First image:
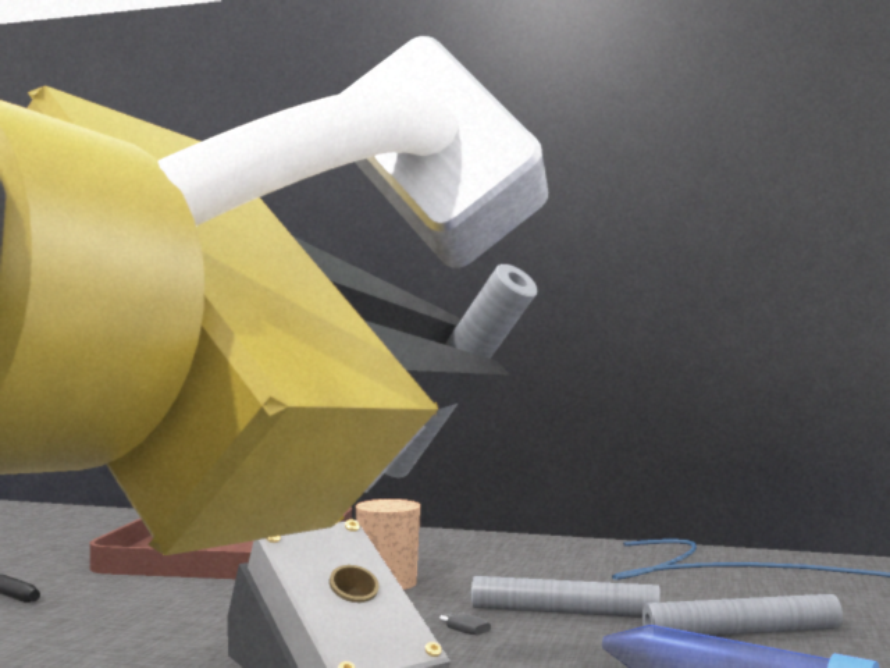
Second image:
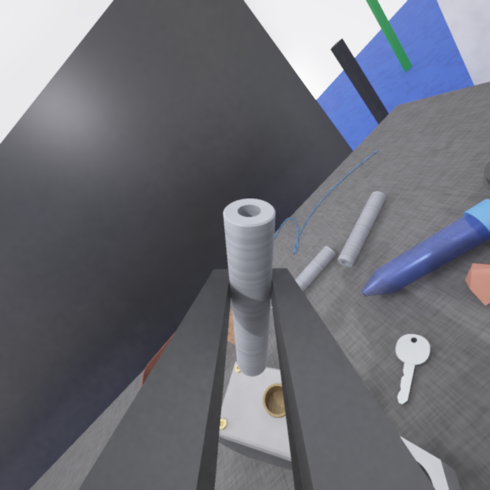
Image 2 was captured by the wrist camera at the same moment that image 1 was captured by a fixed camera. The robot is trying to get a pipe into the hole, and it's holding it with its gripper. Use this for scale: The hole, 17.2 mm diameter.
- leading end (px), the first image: (390, 461)
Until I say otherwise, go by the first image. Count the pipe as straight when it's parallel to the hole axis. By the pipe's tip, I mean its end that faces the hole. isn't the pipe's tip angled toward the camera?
no
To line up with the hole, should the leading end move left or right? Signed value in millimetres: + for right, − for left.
-0.6
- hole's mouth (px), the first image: (354, 581)
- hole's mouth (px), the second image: (277, 399)
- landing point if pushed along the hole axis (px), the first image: (356, 580)
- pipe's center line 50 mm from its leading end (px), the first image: (455, 369)
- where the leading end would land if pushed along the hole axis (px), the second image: (276, 397)
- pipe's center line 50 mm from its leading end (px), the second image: (250, 300)
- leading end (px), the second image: (252, 361)
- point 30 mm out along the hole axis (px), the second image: (265, 383)
